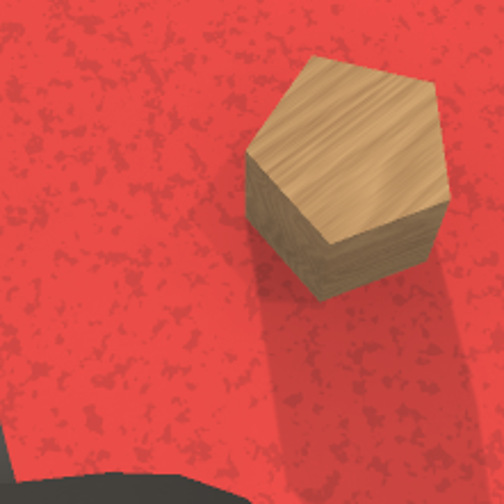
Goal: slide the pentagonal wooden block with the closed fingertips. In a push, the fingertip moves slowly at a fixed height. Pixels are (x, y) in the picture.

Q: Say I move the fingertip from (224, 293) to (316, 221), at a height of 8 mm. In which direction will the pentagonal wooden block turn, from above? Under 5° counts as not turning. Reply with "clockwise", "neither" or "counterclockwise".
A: neither
